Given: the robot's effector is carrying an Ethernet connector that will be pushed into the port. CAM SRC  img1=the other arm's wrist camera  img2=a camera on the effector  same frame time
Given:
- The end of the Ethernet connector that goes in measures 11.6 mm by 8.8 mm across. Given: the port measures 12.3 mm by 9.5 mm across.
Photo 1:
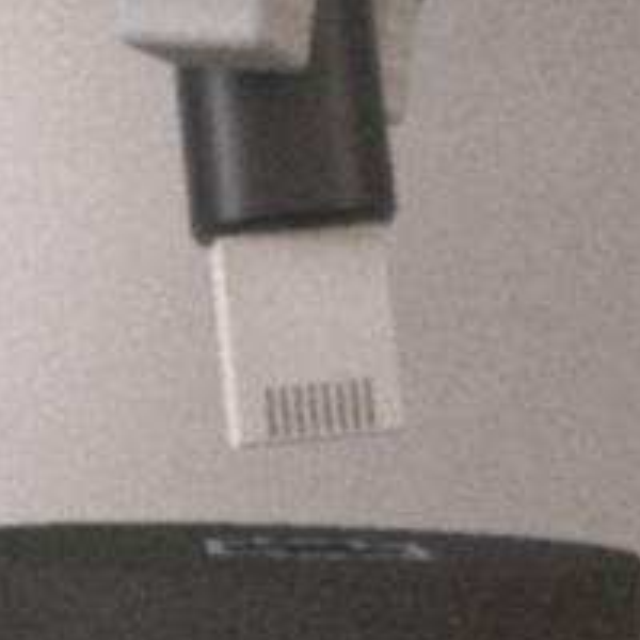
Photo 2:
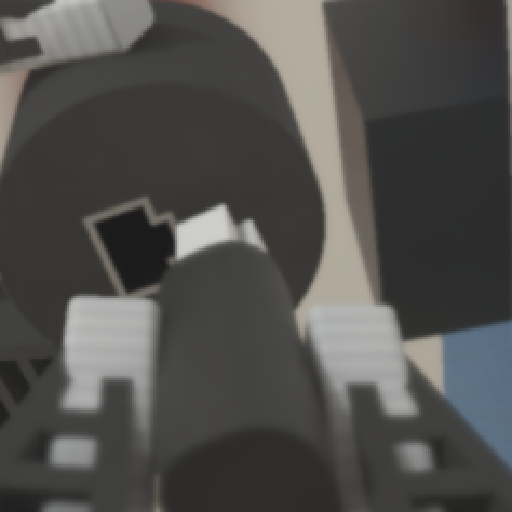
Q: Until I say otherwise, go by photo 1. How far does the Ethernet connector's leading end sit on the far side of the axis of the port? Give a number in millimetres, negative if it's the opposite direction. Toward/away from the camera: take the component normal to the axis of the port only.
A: 11

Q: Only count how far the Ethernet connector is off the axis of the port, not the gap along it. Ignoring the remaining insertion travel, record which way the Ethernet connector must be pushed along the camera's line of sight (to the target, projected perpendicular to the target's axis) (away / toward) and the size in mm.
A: Toward, 11 mm

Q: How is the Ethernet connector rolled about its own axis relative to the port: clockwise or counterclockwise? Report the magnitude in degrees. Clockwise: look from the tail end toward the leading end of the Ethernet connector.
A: Counterclockwise, 4.2°

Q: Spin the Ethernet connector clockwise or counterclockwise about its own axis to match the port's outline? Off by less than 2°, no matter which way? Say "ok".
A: Clockwise

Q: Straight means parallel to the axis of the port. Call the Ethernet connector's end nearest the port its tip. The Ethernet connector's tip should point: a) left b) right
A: a

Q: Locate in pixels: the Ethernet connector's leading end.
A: (315, 440)

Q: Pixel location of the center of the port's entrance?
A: (316, 549)

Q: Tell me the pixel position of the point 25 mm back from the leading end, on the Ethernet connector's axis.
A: (279, 99)

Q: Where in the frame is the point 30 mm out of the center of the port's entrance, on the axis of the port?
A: (331, 91)

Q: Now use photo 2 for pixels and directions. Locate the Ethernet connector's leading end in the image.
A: (219, 252)

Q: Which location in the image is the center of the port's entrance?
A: (134, 250)

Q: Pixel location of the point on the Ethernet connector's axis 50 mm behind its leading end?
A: (245, 464)

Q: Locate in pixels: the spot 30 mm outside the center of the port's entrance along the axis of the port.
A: (135, 382)

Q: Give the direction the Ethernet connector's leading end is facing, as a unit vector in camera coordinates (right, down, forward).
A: [-0.02, -0.14, 0.99]

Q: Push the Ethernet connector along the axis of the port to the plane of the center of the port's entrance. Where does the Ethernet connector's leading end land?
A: (215, 227)

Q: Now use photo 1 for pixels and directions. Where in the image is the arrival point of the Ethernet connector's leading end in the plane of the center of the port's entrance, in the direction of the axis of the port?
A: (312, 537)
